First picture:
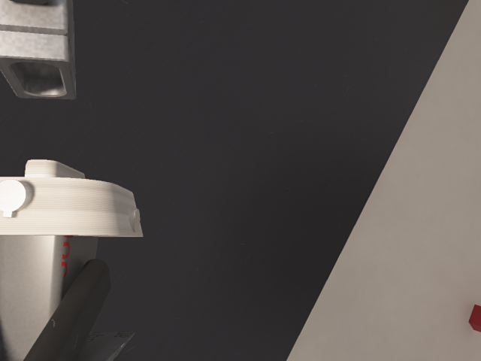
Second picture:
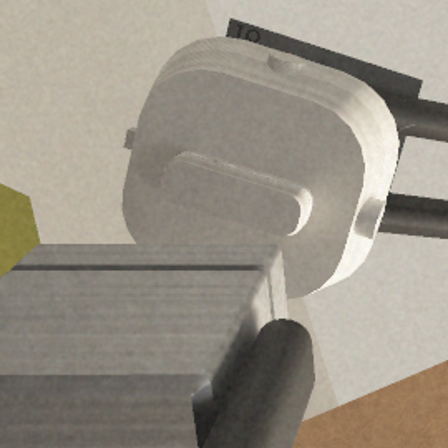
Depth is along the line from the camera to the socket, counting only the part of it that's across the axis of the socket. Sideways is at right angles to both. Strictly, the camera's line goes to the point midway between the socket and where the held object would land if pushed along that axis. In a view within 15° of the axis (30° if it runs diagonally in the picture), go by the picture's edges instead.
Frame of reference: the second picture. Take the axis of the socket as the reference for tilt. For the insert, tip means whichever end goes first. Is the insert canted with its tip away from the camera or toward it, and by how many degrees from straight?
Tip toward the camera, 2.6°
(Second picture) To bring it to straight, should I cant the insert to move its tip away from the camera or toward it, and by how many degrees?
Tip away from the camera, 2.6°
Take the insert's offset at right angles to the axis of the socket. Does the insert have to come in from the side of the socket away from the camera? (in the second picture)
No
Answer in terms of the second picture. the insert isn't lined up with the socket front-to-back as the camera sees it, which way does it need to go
back, away from the camera
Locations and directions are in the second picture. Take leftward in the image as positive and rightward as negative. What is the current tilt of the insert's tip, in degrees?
4.5°
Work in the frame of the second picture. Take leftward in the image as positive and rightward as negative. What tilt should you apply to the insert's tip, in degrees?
-4.5°
